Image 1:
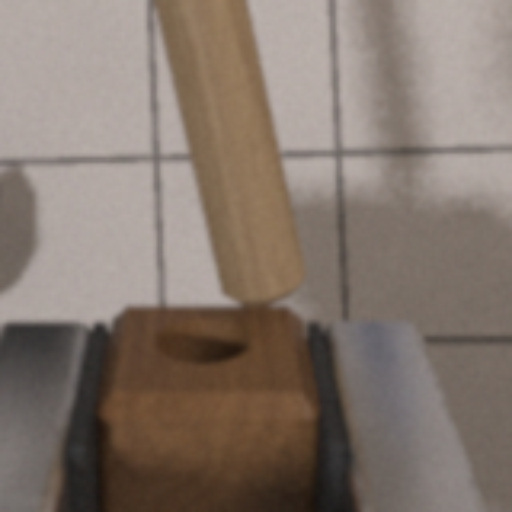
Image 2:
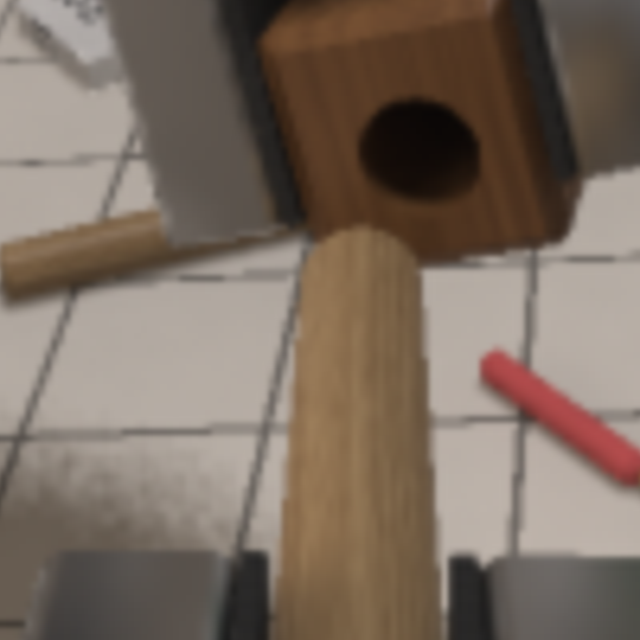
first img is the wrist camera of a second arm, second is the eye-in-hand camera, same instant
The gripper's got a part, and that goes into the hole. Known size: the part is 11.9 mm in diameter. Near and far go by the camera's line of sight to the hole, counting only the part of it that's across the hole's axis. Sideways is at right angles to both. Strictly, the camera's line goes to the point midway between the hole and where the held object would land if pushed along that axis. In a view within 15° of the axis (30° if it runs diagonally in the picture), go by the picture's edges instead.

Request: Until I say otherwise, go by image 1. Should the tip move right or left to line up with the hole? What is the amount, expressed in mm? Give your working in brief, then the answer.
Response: Tip at (265, 291), hole at (202, 340)
Gap along the axis ≈ 1.7 mm
Pushed straight in, it lands at (265, 303)
Its miss has a component of 62.8 px right
Scale that way ≈ 7.61 px/mm
Offset = 62.8 / 7.61 = 8.3 mm
Answer: Left, 8.3 mm
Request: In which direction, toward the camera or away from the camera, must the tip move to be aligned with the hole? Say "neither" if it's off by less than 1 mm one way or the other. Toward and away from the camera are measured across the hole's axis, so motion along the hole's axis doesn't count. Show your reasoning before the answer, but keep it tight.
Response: Image 1: tip at (265, 291), hole at (202, 340)
Image 2: tip at (361, 279), hole at (419, 156)
Let g be the gap along the axis, d the offset away from image 1's camera, and s the offset to the right in image 1
s ≈ 8.3 mm
In image 1 it looks 6.5 mm out along the axis: 0.89 g + 0.45 d - 0.01 s = 6.5
In image 2 it looks 0.3 mm across the axis (right is positive): 0.61 d - 0.79 s = 0.3
Solving: g = 1.7 mm, d = 11.2 mm
Answer: Toward
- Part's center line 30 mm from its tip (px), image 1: (218, 81)
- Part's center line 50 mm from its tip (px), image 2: (359, 529)
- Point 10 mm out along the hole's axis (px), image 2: (399, 196)
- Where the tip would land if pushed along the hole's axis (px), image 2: (365, 271)
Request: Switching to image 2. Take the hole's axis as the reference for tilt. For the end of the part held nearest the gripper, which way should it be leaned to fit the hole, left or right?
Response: left
